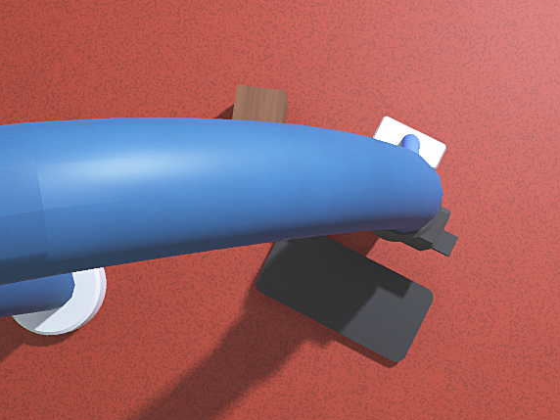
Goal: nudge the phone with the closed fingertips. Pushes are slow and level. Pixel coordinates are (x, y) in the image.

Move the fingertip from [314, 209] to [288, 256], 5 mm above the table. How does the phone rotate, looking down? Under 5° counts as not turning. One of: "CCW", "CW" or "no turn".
CCW

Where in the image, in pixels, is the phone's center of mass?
[344, 290]
